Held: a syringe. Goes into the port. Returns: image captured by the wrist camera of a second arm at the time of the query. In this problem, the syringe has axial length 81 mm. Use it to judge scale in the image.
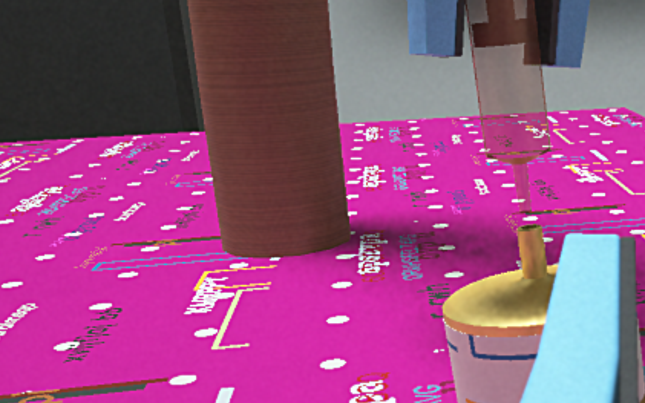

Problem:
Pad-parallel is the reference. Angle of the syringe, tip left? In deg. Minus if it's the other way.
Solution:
-11.5
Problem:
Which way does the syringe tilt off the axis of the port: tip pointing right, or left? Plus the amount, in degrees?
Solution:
Left, 0.9 deg
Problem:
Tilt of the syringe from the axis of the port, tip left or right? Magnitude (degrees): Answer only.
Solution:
Left, 0.9 deg
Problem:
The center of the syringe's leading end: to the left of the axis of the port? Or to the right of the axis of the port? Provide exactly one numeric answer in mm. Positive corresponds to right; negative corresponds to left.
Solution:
-0.3
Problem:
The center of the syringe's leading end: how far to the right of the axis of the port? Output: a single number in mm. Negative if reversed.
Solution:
-0.3
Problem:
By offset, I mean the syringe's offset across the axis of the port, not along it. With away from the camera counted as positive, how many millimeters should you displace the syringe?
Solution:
6.1 mm
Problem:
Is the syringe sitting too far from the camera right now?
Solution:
No
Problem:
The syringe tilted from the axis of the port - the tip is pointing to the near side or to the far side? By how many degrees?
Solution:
Near side, 0.2 deg
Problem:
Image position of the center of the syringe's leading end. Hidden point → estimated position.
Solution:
[525, 211]
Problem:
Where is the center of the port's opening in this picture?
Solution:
[529, 226]
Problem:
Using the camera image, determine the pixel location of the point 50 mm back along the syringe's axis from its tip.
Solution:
[503, 29]
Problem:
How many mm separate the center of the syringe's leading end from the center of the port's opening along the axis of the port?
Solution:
5.8 mm
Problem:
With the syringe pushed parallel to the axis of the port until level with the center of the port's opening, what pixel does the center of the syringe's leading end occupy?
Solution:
[528, 231]
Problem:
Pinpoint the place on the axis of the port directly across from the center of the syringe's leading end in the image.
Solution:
[526, 207]
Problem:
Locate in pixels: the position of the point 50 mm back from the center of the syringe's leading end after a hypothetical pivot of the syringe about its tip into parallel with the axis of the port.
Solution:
[500, 29]
